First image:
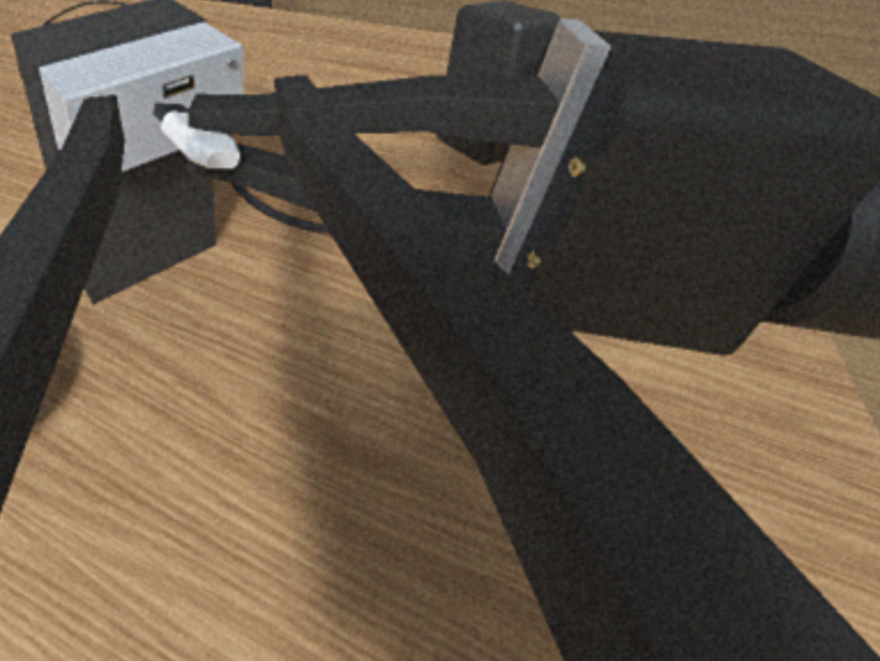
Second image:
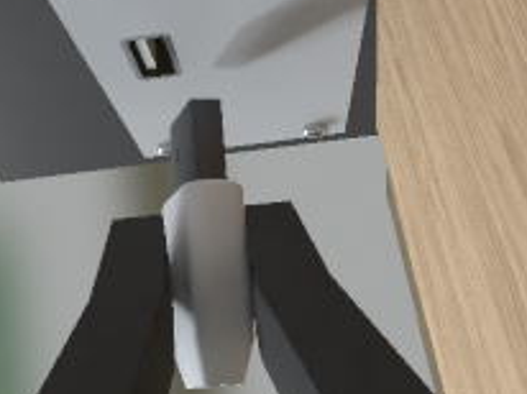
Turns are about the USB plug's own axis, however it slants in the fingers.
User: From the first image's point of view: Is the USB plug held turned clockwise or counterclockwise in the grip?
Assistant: clockwise
